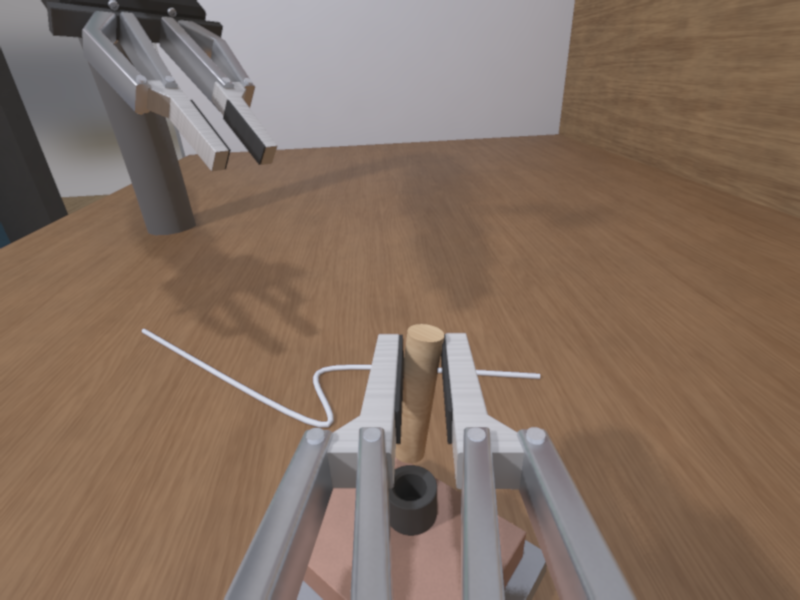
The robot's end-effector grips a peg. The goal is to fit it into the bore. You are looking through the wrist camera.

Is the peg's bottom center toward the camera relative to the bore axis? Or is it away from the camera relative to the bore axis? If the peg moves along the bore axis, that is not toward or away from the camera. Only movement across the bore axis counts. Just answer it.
away
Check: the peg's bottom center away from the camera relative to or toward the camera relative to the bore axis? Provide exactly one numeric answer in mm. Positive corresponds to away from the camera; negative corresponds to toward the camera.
7
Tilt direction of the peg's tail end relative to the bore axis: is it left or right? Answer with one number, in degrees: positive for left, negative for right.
-8
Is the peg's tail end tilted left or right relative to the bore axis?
right
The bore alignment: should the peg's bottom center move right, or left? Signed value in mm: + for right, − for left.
0
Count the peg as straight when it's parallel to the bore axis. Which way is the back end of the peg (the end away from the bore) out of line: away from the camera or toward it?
Away from the camera
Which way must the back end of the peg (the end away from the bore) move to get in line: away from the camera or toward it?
Toward it
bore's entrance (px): [410, 485]
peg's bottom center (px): [408, 451]
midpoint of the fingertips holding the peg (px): [422, 349]
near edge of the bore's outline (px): [410, 499]
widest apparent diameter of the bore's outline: 33 px
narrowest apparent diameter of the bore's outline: 27 px
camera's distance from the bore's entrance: 19.5 cm
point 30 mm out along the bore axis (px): [408, 430]
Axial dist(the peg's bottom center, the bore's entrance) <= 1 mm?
no
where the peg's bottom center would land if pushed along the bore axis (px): [409, 472]
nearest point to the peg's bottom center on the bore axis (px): [409, 464]
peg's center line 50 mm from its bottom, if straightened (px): [404, 349]
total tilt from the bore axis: 9°
